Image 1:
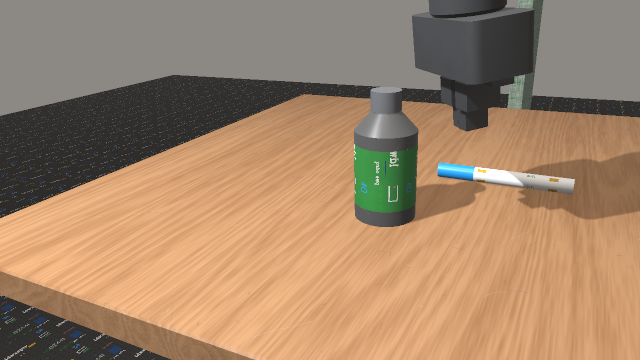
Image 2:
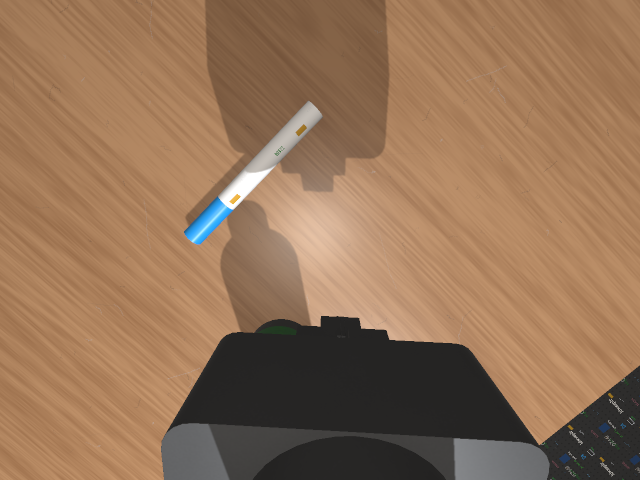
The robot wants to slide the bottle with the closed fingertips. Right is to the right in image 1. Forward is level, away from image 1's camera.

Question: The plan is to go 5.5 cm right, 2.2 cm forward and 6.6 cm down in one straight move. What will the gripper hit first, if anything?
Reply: Nothing
